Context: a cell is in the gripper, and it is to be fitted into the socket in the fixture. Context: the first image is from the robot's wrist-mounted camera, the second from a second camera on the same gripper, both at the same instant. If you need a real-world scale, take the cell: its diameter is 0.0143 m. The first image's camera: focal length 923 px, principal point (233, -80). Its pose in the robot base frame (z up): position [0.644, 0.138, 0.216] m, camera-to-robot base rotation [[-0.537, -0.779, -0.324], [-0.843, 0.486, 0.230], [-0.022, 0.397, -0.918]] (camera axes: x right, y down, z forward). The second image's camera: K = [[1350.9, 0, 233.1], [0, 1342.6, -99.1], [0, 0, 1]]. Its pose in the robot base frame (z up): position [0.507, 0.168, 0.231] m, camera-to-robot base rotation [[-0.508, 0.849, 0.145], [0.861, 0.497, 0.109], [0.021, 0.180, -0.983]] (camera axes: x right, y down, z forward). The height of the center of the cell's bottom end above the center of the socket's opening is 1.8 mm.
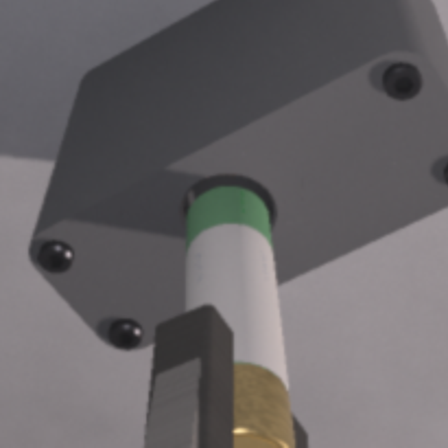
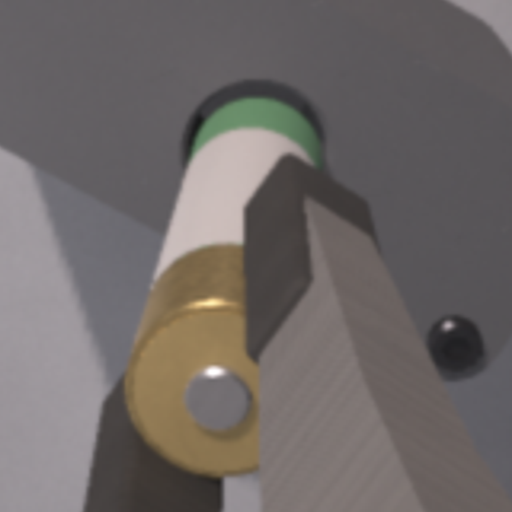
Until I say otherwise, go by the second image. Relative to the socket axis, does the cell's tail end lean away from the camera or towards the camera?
Towards
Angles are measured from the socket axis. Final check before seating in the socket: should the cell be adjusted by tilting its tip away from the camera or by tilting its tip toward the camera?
It should be adjusted by tilting its tip 2° toward the camera.
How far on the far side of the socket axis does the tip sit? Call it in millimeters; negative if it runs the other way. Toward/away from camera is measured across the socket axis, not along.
0.1
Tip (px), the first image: (227, 220)
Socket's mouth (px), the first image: (228, 213)
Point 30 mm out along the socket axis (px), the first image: (222, 354)
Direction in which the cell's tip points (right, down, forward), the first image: [-0.04, -0.32, 0.95]
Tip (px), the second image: (257, 158)
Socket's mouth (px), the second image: (257, 152)
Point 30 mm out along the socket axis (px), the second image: (269, 272)
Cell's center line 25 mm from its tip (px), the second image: (242, 252)
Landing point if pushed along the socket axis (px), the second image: (257, 152)
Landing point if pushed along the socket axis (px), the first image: (227, 212)
